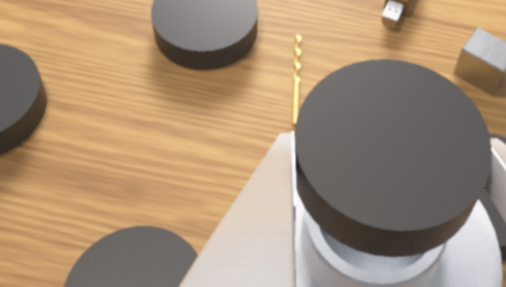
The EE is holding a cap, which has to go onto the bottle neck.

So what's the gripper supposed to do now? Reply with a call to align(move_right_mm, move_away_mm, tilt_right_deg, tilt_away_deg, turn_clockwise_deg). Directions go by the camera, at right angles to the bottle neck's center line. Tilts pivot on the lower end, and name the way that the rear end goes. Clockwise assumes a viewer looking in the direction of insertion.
align(1.1, 0.4, 0, 0, 0)
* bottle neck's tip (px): [377, 212]
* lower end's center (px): [385, 167]
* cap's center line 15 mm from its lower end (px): [393, 138]
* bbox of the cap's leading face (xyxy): [293, 91, 478, 257]
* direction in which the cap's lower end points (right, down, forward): [-0.08, 0.66, 0.74]
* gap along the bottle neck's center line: 27.9 mm
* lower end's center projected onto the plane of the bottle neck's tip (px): [373, 212]
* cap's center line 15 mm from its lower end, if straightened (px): [393, 138]
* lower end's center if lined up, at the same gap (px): [389, 167]
